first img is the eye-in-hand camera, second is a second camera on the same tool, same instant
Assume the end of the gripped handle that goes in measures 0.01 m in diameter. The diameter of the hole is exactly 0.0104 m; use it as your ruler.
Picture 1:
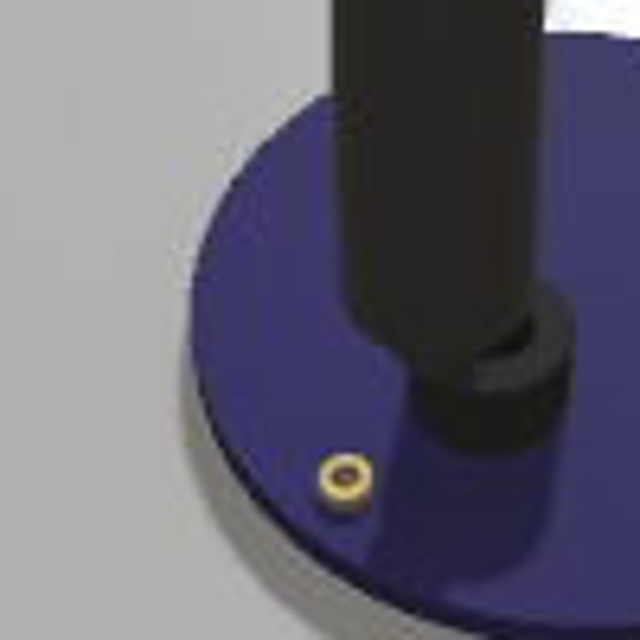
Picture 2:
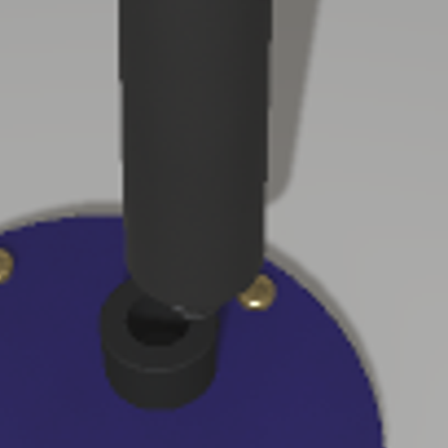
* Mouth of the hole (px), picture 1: (490, 324)
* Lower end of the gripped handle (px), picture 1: (437, 345)
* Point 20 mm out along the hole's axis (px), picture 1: (494, 205)
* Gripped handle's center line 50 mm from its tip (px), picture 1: (437, 3)
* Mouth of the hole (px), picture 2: (158, 319)
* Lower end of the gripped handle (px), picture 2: (195, 295)
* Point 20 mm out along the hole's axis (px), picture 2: (154, 242)
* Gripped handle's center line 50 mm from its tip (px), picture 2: (194, 69)
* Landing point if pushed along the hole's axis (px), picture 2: (195, 299)
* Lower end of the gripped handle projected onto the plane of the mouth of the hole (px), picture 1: (437, 352)
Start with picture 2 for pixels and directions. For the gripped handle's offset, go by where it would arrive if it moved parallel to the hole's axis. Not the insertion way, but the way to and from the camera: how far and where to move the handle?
4 mm closer to the camera
